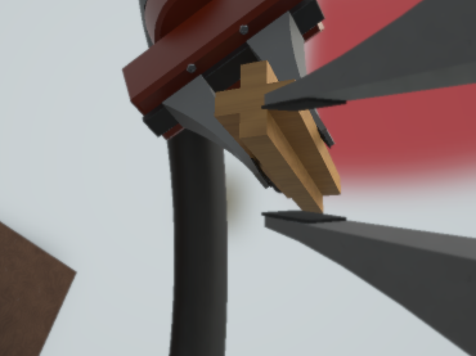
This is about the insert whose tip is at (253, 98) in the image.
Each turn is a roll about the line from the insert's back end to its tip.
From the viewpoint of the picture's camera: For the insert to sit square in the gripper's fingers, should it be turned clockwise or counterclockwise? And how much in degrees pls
counterclockwise, 31°
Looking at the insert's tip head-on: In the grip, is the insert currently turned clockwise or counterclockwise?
clockwise
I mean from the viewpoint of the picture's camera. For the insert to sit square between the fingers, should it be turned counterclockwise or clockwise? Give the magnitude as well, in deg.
counterclockwise, 31°
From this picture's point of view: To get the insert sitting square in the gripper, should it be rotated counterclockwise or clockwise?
counterclockwise
